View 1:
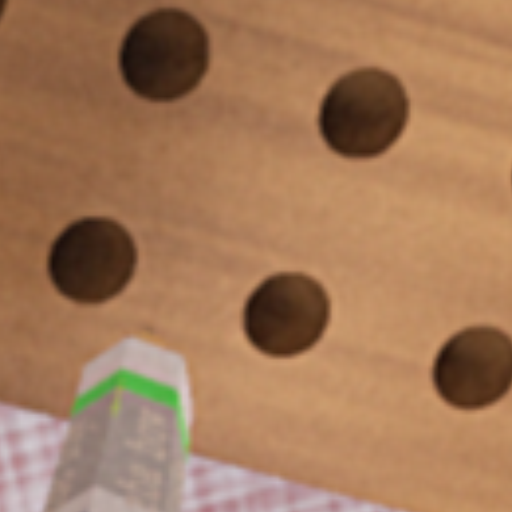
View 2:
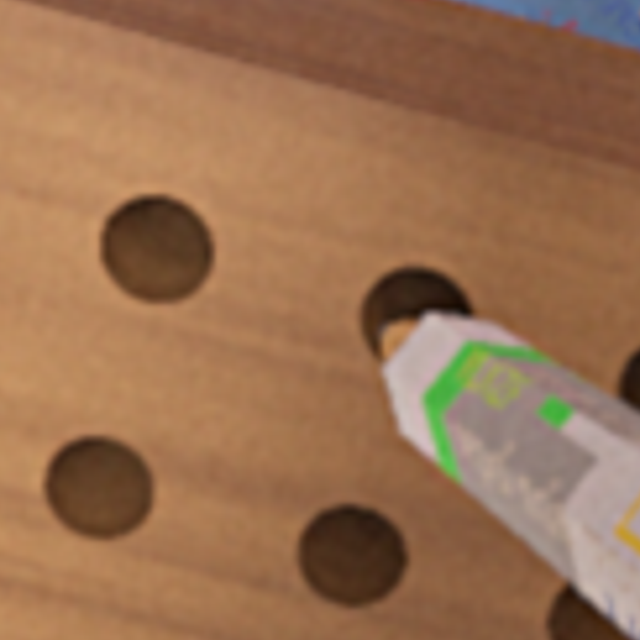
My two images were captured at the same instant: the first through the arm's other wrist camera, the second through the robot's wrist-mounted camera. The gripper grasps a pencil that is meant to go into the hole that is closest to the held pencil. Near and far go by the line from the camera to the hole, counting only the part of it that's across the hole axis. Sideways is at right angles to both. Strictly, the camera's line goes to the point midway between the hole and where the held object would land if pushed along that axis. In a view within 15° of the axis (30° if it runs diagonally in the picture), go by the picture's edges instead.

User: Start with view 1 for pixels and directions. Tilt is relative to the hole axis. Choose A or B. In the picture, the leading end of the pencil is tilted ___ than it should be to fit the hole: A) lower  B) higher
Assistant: B
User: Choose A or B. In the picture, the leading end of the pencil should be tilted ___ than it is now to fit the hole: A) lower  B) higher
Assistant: A
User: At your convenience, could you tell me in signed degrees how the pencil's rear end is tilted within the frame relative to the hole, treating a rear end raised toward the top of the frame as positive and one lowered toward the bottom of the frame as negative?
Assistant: -18.6°
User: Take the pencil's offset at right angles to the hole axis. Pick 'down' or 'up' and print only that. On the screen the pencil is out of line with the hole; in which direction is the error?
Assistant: down
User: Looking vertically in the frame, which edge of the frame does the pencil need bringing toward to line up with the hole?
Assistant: The top edge
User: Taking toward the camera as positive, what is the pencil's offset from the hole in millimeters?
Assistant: -2.8 mm
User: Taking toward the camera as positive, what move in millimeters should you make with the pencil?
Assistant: 2.8 mm
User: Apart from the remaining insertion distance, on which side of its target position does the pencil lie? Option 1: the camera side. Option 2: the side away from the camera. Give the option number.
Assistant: 2
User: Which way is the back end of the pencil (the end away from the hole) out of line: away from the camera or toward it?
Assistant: Toward it
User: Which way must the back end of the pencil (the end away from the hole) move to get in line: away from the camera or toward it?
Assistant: Away from the camera
